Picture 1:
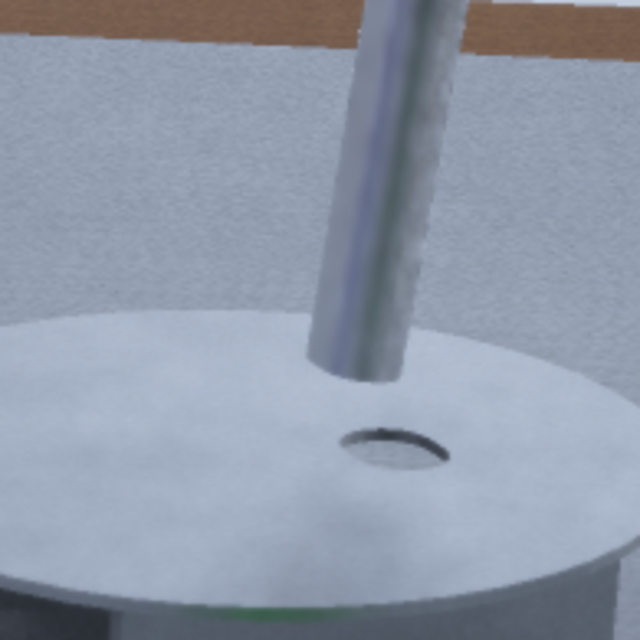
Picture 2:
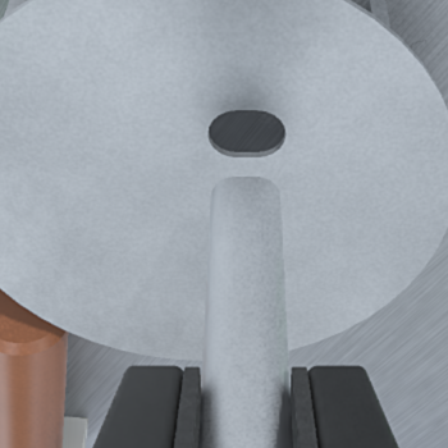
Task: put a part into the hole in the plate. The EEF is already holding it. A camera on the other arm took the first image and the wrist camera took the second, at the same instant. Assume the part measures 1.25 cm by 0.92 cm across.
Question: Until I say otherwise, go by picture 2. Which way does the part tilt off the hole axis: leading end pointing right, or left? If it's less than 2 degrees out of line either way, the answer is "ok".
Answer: ok
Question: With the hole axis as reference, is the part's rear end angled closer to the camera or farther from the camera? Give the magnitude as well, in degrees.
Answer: Closer, 7 degrees
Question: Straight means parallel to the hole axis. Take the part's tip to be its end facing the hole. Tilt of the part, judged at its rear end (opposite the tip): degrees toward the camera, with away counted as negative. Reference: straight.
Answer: 7°
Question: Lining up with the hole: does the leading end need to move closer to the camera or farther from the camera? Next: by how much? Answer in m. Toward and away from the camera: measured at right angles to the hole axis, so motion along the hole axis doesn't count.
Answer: Closer, 0.0059 m
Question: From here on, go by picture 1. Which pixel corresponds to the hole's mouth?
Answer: [394, 449]
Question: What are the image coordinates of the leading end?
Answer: [352, 366]
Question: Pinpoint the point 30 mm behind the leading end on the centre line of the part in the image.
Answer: [398, 105]
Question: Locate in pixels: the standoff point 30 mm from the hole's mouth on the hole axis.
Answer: [411, 196]
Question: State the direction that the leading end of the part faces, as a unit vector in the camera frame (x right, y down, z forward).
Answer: [-0.10, 0.93, 0.34]
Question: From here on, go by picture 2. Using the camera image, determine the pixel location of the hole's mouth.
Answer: [246, 134]
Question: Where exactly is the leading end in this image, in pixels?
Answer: [245, 197]
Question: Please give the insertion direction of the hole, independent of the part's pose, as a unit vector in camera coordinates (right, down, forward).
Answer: [0.00, -0.70, 0.72]
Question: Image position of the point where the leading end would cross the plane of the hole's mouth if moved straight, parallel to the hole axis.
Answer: [246, 159]
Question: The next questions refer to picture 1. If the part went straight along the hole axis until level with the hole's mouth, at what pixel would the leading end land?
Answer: [347, 454]
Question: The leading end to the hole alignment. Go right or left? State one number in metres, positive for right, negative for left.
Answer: 0.0052
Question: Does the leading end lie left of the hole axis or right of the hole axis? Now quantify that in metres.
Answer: Left, 0.0052 m
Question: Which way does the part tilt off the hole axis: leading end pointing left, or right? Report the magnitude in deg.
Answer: Left, 6 degrees
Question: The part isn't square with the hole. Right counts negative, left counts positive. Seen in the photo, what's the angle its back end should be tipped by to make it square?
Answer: 6°
